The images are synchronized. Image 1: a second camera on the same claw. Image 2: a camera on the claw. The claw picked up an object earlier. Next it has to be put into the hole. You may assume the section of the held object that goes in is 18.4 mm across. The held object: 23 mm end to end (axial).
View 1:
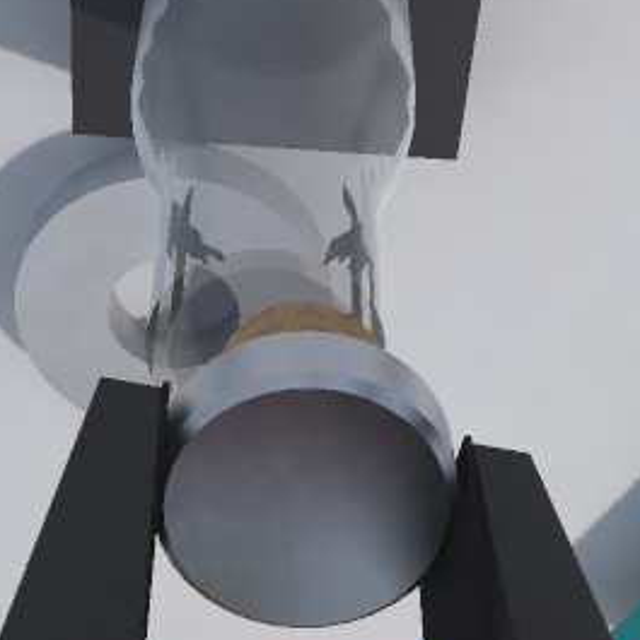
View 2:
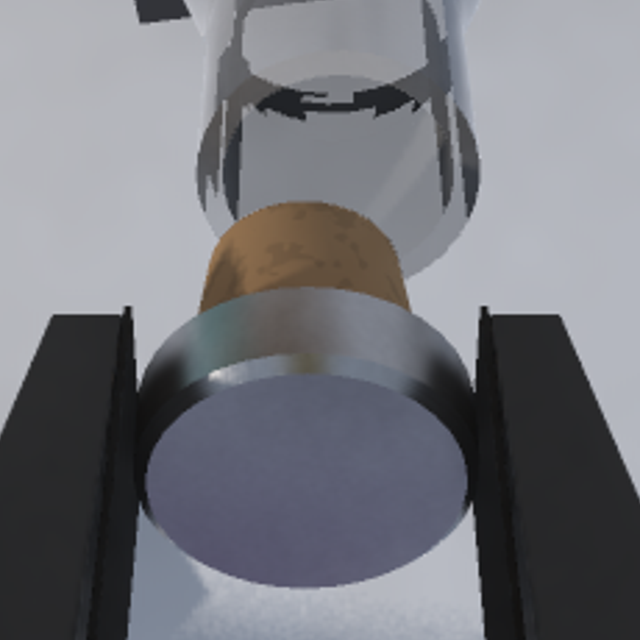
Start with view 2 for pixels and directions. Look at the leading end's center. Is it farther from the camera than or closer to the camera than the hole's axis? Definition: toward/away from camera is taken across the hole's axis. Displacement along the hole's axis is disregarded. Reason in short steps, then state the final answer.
View 2: leading end at x=304, y=274, hole at x=338, y=178
View 1: leading end at x=301, y=376, hole at x=265, y=351
Let g be the gap along the axis, d the offset away from view 2's camera, and s the offset to the right in view 2
s ≈ -2.9 mm
In view 2 it looks 7.7 mm out along the axis: 0.52 g + 0.85 d + 0.01 s = 7.7
In view 1 it looks 2.2 mm out along the axis: 0.59 g - 0.8 d - 0.13 s = 2.2
Solving: g = 8.4 mm, d = 3.9 mm
=> Farther

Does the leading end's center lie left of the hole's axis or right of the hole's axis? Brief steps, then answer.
Leading end at x=304, y=274, hole at x=338, y=178
Gap along the axis ≈ 8.4 mm
Pushed straight in, it lands at x=304, y=218
Its miss has a component of 34.4 px left
Scale that way ≈ 11.92 px/mm
Offset = 34.4 / 11.92 = 2.9 mm
=> Left

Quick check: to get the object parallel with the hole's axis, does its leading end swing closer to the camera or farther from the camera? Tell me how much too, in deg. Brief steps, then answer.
If it were straight, the object would be seen about 34° from end-on
It's seen about 42° from end-on
Its rear end leans 42 - 34 = 8° farther from the camera, so its leading end points closer to the camera
=> Farther, 8 degrees

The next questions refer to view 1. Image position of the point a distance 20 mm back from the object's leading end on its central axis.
x=305, y=491

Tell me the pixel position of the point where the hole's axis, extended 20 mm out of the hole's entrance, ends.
x=260, y=482

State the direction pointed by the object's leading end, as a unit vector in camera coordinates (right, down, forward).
[-0.02, -0.57, 0.82]

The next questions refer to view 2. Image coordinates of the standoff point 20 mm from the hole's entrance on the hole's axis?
x=341, y=317

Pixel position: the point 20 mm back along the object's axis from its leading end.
x=306, y=455

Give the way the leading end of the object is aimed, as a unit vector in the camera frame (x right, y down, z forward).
[-0.01, -0.74, 0.67]

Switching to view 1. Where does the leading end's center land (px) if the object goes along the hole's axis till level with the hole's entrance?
x=301, y=324
